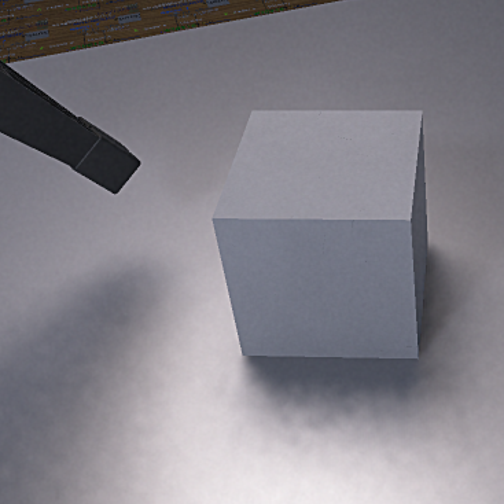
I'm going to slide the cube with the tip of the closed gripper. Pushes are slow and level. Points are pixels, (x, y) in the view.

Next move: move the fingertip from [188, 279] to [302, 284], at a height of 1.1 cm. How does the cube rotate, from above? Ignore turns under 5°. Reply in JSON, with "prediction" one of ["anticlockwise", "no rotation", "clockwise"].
{"prediction": "anticlockwise"}
